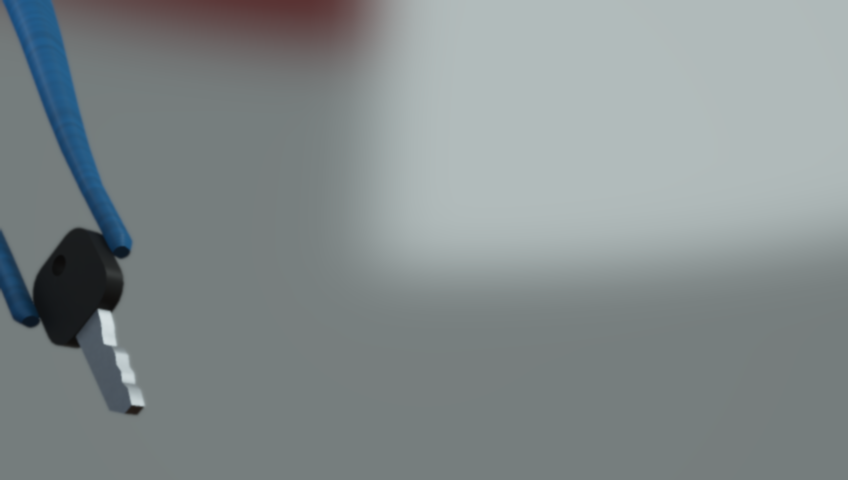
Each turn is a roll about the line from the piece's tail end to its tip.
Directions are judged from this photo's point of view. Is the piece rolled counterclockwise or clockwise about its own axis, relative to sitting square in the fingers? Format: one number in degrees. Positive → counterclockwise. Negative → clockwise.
19
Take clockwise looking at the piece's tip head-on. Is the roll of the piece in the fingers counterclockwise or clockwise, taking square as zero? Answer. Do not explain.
counterclockwise
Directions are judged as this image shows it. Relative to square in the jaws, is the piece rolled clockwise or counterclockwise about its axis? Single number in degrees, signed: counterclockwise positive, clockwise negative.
19
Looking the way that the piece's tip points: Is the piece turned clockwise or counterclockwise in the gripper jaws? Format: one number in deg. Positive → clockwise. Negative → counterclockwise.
19
